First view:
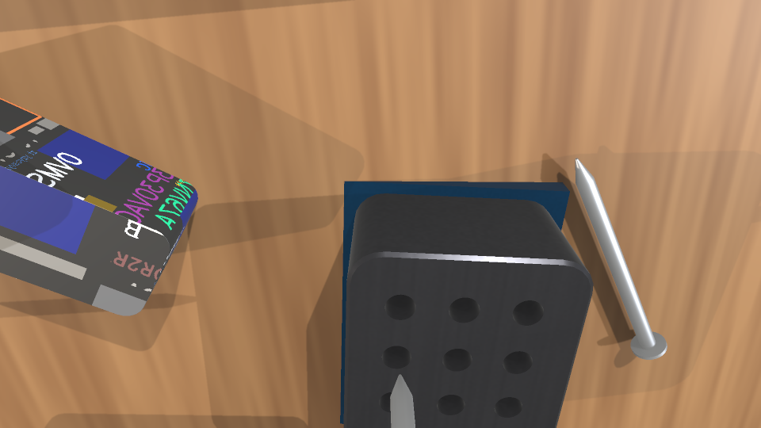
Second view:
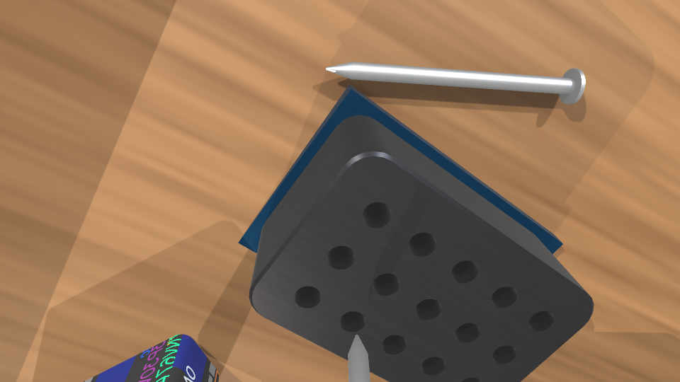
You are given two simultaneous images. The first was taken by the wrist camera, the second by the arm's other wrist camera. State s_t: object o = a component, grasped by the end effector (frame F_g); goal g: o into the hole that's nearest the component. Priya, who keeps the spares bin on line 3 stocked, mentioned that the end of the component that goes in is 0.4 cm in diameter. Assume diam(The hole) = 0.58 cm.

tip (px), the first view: [400, 375]
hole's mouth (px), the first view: [396, 357]
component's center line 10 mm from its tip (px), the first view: [402, 414]
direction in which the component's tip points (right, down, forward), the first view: [0.00, -0.36, 0.93]
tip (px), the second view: [356, 335]
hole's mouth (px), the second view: [352, 321]
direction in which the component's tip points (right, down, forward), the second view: [0.00, -0.36, 0.93]
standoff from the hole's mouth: 4.7 mm
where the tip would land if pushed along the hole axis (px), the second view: [354, 320]
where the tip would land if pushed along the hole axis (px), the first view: [399, 358]
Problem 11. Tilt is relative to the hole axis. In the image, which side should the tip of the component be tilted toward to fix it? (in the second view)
Left
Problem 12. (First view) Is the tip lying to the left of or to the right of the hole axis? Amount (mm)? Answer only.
0.6 mm right
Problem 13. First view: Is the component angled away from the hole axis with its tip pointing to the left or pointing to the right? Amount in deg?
1° left
